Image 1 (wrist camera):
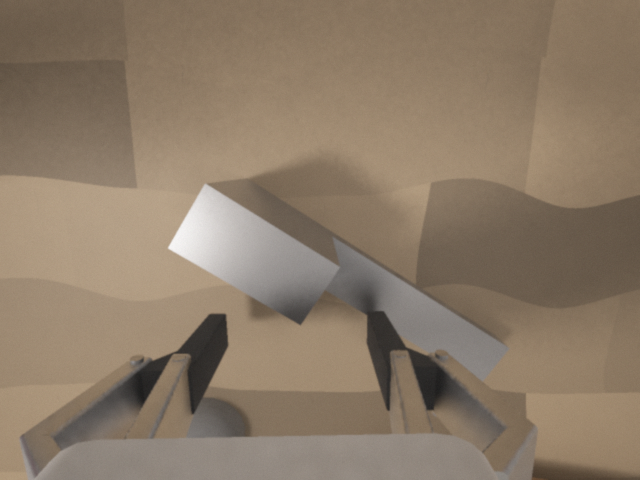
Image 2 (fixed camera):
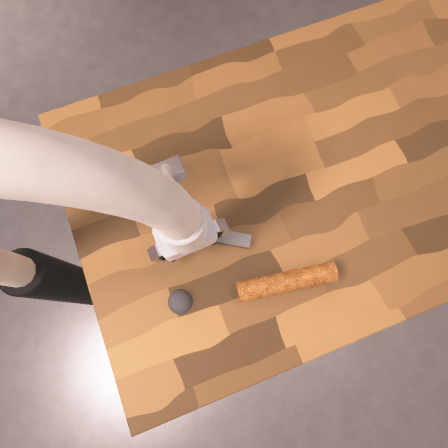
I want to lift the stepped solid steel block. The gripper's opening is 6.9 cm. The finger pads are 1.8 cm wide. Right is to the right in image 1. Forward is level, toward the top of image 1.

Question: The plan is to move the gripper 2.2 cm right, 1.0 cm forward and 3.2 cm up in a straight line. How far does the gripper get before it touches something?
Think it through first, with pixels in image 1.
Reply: Path of the gripper's tip: [297, 329] to [346, 341]
Height above the table: 2.5 cm to 5.6 cm
Nothing is in the way.
Answer: All the way
